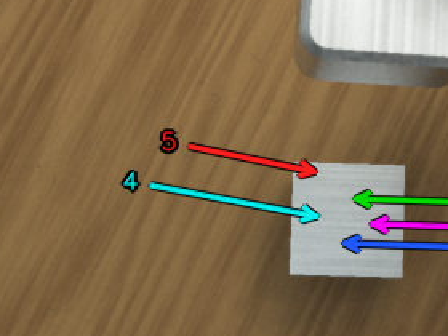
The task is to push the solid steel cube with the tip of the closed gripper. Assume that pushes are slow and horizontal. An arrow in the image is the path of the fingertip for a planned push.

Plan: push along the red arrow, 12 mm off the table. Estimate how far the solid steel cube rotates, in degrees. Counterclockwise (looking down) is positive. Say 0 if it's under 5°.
-47

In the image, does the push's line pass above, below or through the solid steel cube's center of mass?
Above it

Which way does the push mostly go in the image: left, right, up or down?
right
